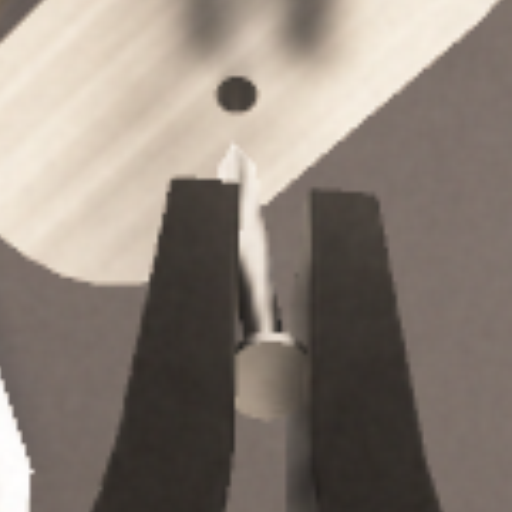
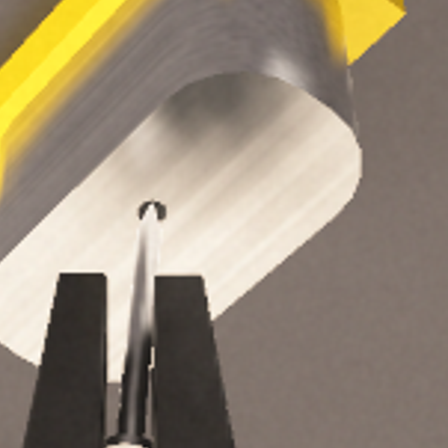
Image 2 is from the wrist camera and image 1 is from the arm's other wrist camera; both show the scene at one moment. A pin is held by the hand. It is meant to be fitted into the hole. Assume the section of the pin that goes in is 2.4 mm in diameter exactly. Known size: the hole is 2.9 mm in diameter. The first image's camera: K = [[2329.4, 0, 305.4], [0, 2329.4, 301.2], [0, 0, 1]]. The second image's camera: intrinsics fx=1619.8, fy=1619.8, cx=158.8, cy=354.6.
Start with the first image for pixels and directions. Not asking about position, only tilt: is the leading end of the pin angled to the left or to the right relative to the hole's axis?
Left
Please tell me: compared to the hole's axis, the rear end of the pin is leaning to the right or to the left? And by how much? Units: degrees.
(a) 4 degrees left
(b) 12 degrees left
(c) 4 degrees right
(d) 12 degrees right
c
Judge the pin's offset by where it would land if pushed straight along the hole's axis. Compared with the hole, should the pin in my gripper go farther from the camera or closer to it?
It should go closer to the camera.
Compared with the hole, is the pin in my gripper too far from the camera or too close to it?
It's too far from the camera.
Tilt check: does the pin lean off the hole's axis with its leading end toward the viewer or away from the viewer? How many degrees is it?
Away, 6 degrees
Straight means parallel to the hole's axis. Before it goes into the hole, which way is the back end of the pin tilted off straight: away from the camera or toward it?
The back end is tilted 6° toward the camera.
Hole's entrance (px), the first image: (236, 94)
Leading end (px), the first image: (233, 146)
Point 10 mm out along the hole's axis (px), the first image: (236, 177)
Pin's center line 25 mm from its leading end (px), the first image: (263, 340)
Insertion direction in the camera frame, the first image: [-0.02, -0.60, 0.80]
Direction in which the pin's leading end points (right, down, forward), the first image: [-0.09, -0.51, 0.86]
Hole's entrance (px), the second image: (152, 212)
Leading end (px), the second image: (151, 205)
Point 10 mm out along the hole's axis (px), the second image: (151, 283)
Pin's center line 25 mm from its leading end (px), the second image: (131, 419)
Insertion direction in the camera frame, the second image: [0.00, -0.71, 0.70]
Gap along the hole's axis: 2.1 mm
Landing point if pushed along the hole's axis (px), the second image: (151, 190)
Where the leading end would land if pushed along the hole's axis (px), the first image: (234, 129)
